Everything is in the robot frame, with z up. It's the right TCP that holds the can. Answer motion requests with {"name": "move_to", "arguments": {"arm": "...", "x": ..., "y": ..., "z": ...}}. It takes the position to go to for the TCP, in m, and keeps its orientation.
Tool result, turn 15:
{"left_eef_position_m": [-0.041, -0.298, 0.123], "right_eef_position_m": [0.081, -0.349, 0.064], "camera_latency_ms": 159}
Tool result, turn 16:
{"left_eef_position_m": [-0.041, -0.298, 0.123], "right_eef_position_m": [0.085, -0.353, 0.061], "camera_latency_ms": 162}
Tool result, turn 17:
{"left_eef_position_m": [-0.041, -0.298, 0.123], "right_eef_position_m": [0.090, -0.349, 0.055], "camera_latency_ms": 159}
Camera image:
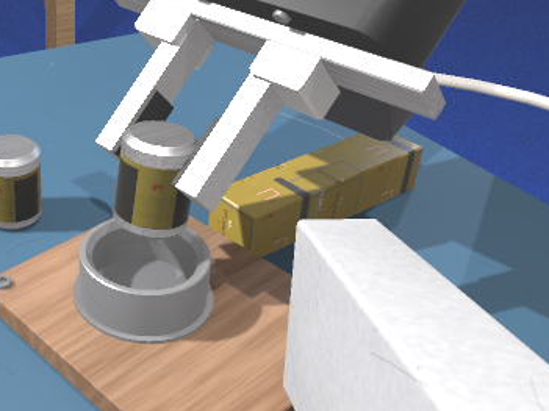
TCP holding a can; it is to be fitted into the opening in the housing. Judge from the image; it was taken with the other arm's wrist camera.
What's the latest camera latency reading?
159 ms

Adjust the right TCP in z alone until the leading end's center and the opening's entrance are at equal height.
{"name": "move_to", "arguments": {"arm": "right", "x": 0.090, "y": -0.349, "z": 0.049}}

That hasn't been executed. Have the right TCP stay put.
{"name": "move_to", "arguments": {"arm": "right", "x": 0.090, "y": -0.349, "z": 0.055}}
